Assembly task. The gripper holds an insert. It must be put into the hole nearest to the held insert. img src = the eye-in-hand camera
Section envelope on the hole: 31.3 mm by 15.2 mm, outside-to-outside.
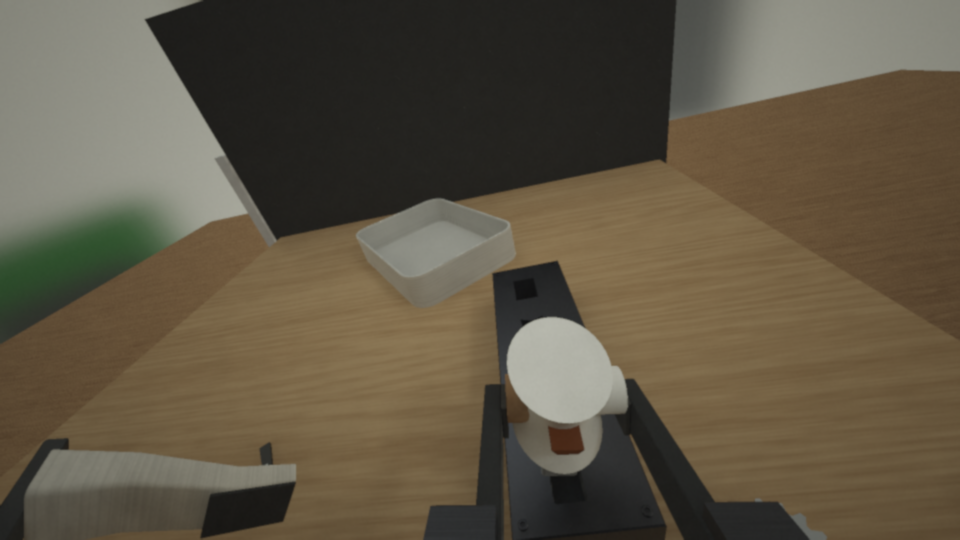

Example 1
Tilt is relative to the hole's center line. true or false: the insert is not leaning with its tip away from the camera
false

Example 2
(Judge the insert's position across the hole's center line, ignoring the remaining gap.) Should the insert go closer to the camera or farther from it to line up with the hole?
Closer

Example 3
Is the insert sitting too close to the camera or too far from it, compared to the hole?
Too far

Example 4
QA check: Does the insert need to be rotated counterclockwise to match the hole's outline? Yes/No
Yes

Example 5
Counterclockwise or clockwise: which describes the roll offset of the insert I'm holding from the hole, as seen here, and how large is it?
Clockwise, 3°.

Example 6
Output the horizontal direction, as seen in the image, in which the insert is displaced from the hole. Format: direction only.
left

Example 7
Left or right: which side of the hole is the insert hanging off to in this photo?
left

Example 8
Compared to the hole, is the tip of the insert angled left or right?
Left.
